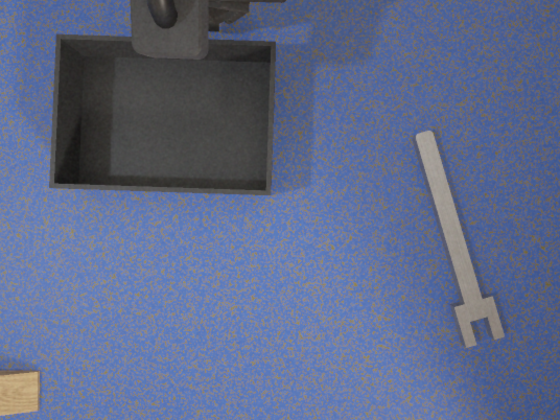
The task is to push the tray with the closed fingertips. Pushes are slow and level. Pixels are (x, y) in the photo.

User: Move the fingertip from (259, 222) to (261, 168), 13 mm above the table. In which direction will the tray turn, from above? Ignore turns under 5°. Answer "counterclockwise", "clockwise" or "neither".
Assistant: counterclockwise

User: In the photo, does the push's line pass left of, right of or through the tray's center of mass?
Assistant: Right of it

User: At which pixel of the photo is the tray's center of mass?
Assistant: (172, 121)

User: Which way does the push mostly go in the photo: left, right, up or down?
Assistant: up
